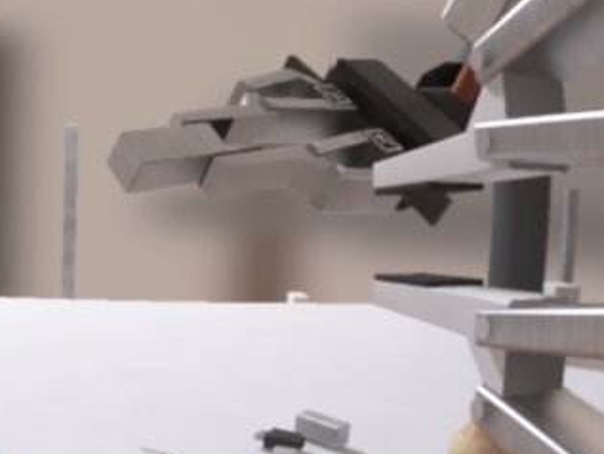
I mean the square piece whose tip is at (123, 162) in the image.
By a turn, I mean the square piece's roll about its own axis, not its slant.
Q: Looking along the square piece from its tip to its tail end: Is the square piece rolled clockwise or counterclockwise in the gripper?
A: Clockwise

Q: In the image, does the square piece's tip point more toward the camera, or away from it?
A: Toward
